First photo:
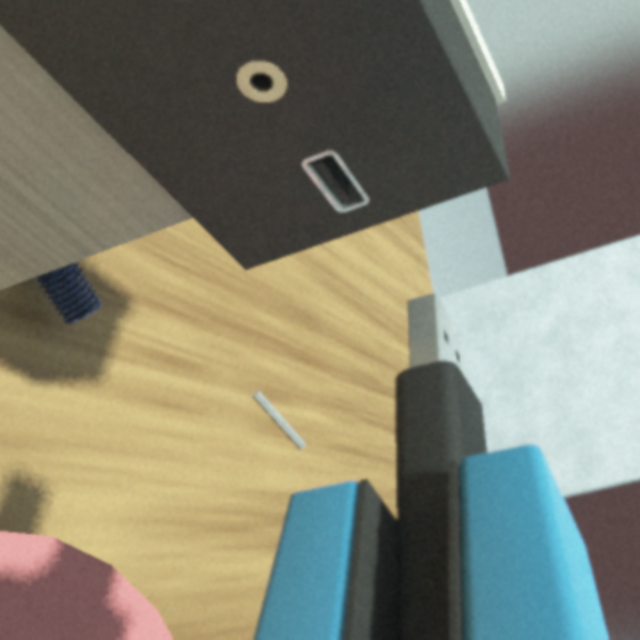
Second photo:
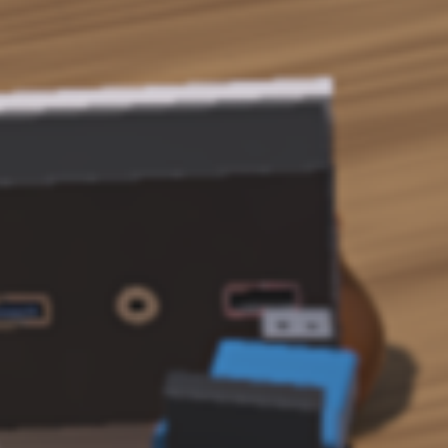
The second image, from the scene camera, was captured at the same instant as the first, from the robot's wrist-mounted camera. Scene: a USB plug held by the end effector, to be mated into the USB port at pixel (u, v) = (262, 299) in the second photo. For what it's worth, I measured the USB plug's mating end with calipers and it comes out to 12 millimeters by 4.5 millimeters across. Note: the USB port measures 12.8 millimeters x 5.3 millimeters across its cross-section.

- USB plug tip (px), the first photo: [435, 318]
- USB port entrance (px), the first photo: [336, 182]
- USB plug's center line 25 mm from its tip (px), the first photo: [445, 483]
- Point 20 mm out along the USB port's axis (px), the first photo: [330, 269]
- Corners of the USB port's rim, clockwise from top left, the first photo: [304, 163], [331, 153], [366, 201], [340, 210]
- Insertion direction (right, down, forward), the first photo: [-0.06, -0.71, 0.71]
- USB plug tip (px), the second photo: [296, 319]
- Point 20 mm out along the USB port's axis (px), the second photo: [263, 357]
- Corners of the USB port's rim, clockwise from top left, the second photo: [227, 289], [295, 286], [296, 309], [229, 312]
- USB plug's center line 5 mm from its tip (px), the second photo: [296, 334]
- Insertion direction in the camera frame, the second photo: [-0.01, -0.59, 0.81]
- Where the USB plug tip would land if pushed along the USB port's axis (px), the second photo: [292, 232]
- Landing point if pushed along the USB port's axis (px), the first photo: [426, 179]
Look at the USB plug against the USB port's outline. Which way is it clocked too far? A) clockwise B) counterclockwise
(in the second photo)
A
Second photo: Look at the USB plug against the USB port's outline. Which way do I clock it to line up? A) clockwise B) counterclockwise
B
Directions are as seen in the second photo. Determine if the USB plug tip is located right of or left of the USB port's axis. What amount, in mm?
Right, 6.1 mm
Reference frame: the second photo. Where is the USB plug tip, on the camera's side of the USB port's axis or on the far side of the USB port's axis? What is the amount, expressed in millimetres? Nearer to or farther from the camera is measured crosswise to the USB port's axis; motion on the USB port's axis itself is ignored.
Camera's side, 14.8 mm
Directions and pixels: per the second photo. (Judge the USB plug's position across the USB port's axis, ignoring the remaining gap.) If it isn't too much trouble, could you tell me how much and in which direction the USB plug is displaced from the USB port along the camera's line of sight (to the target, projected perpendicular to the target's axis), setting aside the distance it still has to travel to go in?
14.8 mm toward the camera
